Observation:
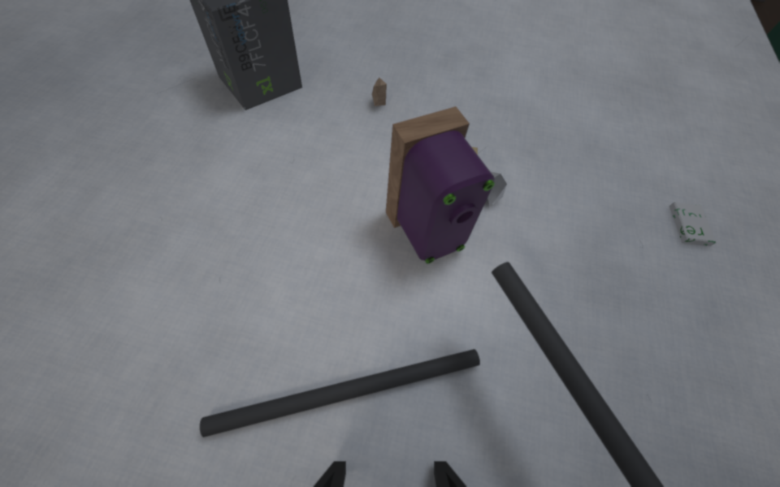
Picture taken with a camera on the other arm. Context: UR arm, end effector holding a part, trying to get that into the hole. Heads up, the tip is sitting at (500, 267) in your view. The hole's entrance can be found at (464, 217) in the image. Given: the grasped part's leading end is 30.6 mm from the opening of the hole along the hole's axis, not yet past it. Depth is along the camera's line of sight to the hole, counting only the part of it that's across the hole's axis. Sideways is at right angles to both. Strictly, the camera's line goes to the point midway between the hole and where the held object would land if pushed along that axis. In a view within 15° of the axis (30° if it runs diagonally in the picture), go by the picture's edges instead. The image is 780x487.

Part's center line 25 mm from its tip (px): (541, 329)
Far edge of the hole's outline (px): (466, 220)
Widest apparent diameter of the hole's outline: 19 px
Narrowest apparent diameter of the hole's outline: 8 px
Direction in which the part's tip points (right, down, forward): [-0.42, -0.79, 0.44]
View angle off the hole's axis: 66.4°
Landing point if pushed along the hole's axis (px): (457, 204)

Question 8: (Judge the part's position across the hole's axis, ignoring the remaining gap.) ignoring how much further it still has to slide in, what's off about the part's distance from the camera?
it's too close

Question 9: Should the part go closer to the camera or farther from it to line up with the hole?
Farther
